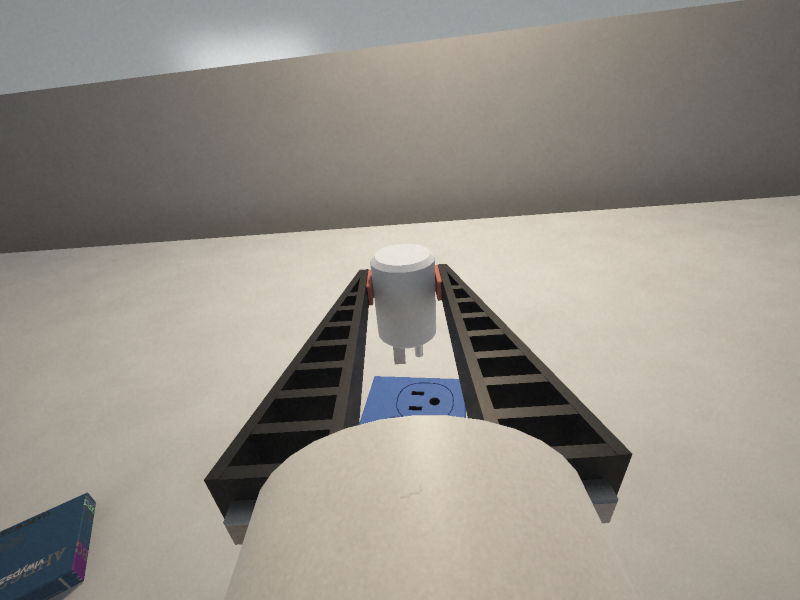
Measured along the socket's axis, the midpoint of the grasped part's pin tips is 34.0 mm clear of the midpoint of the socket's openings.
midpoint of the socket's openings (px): (424, 400)
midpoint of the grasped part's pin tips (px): (408, 355)
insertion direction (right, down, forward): [0.10, 0.87, 0.49]
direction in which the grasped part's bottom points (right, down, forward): [0.07, 0.86, 0.50]
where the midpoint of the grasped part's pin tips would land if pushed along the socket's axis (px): (413, 399)
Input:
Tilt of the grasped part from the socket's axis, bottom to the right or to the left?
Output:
left
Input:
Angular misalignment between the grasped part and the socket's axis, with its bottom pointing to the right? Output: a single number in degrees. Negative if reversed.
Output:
-2
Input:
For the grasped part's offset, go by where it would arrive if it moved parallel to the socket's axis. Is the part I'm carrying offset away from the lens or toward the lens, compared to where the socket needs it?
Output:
It's offset away from the lens.
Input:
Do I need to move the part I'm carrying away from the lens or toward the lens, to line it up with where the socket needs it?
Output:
I need to move it toward the lens.
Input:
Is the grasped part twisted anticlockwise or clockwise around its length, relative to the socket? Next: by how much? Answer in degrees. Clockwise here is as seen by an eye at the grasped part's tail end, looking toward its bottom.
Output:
anticlockwise, 10°
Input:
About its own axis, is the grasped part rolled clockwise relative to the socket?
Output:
no
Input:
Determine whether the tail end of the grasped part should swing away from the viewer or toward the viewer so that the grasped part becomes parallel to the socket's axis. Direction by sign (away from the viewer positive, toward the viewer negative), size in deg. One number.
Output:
1
